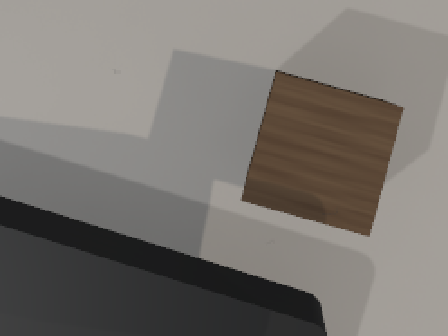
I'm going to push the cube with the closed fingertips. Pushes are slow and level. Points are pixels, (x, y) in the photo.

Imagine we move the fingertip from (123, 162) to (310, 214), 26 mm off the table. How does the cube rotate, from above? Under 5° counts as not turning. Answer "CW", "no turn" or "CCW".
CCW
